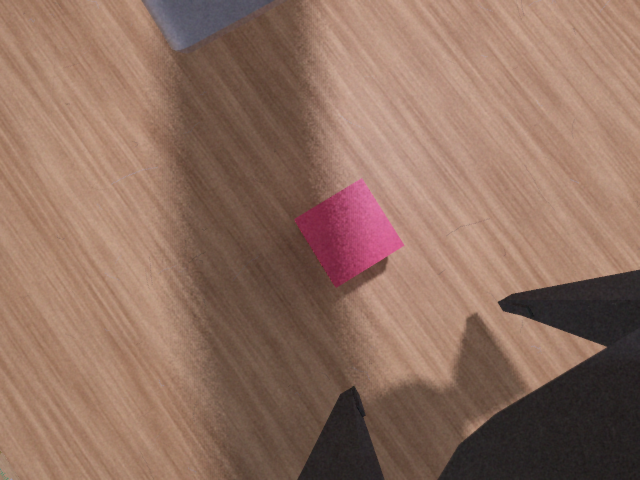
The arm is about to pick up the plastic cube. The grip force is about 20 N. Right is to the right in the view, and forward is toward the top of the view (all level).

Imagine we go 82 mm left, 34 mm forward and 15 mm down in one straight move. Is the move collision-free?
No
